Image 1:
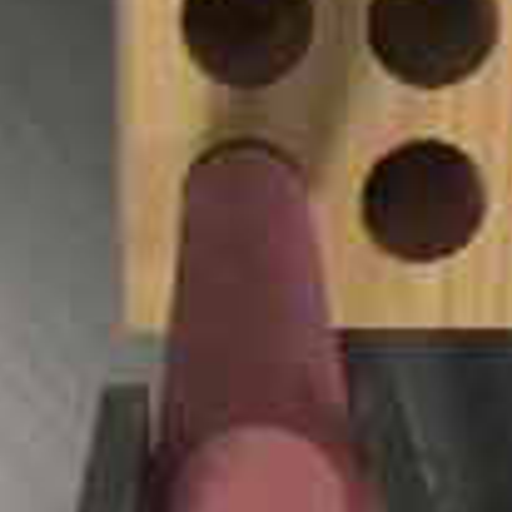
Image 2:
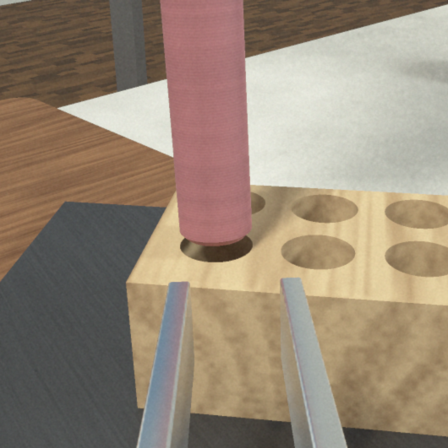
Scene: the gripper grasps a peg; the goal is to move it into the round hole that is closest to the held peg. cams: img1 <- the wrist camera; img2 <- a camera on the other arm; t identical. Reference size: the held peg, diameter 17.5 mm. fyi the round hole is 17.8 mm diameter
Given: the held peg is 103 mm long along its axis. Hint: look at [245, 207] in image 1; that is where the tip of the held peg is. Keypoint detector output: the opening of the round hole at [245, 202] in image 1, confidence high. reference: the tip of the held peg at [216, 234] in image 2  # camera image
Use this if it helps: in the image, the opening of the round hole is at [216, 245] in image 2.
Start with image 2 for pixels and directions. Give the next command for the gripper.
Swing the peg's rear end 4 deg closer to the camera, pivoting on its tip. Then guide it straight in.
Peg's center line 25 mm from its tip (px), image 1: [247, 255]
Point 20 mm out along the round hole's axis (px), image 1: [253, 248]
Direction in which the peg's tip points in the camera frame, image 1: [-0.02, -0.35, 0.94]
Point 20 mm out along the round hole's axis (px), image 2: [214, 168]
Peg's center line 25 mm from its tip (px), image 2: [209, 132]
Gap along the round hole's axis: 2.9 mm
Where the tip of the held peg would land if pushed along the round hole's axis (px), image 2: [216, 244]
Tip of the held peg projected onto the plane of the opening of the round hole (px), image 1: [244, 201]
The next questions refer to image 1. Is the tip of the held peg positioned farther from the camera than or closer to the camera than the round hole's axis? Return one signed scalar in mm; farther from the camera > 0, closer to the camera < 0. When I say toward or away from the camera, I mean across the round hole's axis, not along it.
-0.2
